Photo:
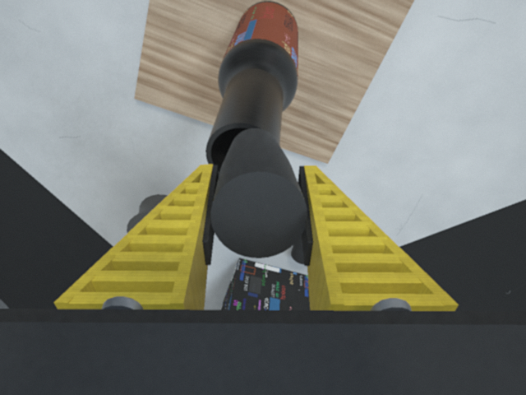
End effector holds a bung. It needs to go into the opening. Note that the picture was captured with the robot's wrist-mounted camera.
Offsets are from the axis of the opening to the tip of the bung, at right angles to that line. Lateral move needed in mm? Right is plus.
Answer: -3.6 mm
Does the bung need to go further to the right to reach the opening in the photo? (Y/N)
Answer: N
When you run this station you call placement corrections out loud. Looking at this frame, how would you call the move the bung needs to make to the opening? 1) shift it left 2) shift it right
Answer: 1
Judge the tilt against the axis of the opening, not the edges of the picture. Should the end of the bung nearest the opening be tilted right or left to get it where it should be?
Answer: right
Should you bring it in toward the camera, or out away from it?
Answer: Out away from it
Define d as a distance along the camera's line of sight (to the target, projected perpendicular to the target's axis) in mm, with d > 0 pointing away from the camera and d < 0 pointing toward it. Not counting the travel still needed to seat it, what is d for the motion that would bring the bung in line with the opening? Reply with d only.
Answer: 3.5
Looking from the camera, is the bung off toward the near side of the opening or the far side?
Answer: Near side
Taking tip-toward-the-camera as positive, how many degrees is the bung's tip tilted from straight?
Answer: -14 degrees
